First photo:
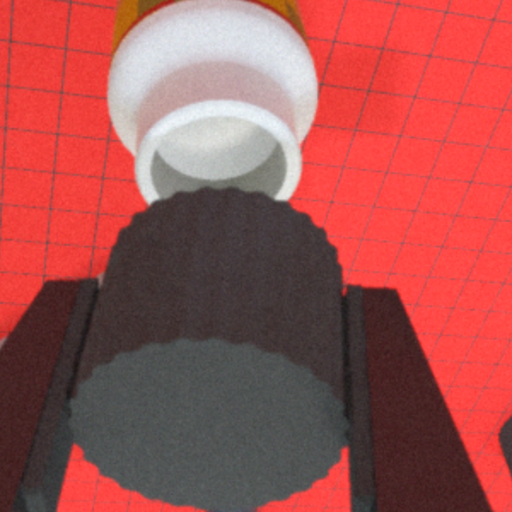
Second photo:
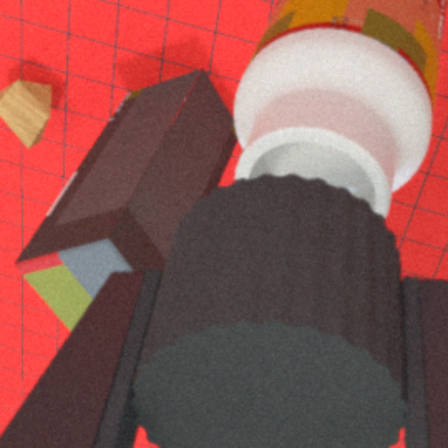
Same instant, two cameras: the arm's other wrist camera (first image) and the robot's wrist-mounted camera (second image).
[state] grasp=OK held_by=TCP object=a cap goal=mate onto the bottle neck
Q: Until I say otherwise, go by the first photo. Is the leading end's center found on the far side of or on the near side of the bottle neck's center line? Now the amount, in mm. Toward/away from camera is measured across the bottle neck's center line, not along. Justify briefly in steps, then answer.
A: The first photo: leading end at (226, 276), bottle neck at (219, 171)
The second photo: leading end at (286, 262), bottle neck at (311, 194)
Let g be the gap along the axis, d the offset away from the first photo's camera, and s the offset to the right in the first photo
s ≈ -0.1 mm
In the first photo it looks 14.4 mm out along the axis: 0.63 g + 0.78 d = 14.4
In the second photo it looks 10.1 mm out along the axis: 0.66 g - 0.73 d + 0.18 s = 10.1
Solving: g = 18.9 mm, d = 3.2 mm
Answer: Far side, 3.2 mm

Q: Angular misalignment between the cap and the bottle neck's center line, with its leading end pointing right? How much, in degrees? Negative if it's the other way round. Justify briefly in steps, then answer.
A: Leading end at (226, 276)
20 mm back along its center line: (213, 397)
If it were straight, that would be at (234, 397)
The difference has a component of 21.8 px left
At about 8.49 px/mm, that's 21.8 / 8.49 = 2.6 mm
Its tail end leans asin(2.6 / 20) = 7° that way, so its leading end points right
Answer: 7

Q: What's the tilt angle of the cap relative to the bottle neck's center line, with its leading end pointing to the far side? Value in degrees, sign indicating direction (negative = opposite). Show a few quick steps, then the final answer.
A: If it were straight, the cap would be seen about 46° from end-on
It's seen about 45° from end-on
Its tail end leans 46 - 45 = 1° to the near side, so its leading end points to the far side
Answer: 1

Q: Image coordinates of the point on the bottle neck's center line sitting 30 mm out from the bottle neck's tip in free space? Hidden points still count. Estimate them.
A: (230, 321)

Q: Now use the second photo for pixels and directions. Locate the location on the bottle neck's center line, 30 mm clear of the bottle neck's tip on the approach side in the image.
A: (269, 338)

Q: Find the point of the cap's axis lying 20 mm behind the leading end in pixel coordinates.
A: (273, 380)

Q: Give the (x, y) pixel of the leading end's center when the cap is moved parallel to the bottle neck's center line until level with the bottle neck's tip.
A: (311, 178)

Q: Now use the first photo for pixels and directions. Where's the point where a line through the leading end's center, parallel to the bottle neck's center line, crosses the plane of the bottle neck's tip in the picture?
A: (219, 187)
